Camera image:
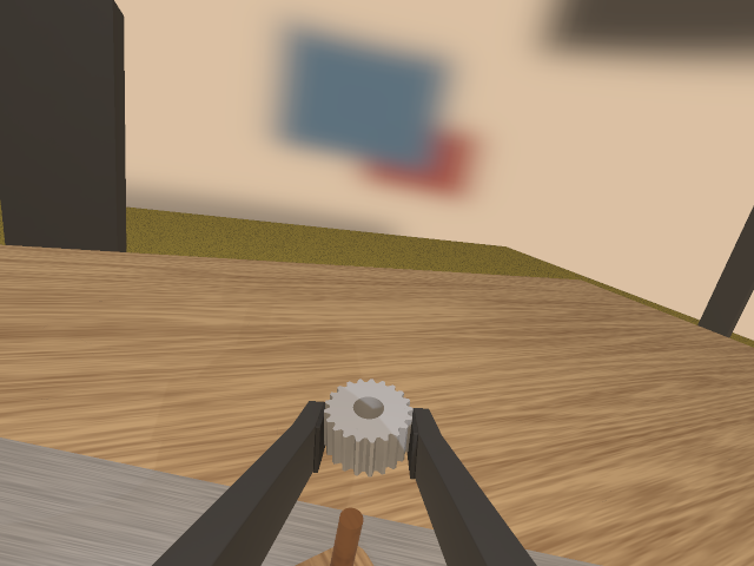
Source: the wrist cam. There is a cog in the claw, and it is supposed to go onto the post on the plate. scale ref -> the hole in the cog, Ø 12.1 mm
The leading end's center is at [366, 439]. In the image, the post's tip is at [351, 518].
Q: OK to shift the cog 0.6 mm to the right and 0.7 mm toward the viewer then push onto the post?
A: No. Swing the cog's tail end 6 degrees to the right and 8 degrees away from the viewer, pivoting on its leading end. Then make that move, and slide it straight on.
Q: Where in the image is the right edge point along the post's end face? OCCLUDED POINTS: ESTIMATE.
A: [363, 521]
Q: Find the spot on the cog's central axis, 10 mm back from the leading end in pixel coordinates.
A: [367, 421]
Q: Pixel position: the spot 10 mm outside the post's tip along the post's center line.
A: [355, 500]
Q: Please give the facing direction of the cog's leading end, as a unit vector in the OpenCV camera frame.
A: [-0.05, 0.91, 0.42]
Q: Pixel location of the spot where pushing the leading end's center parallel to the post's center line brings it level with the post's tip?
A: [350, 516]
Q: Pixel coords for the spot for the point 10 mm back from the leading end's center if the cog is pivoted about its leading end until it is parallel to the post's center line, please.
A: [371, 419]
